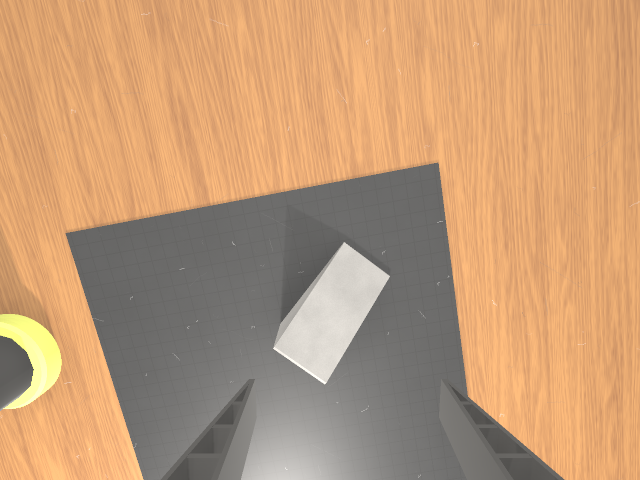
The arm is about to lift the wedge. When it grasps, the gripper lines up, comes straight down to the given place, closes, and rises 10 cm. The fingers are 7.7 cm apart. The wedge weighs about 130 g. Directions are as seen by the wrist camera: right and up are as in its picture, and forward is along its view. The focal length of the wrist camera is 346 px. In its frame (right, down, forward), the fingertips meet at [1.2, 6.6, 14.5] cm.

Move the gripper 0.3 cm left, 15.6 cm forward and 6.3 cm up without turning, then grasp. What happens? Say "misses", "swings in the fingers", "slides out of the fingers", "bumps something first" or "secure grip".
misses
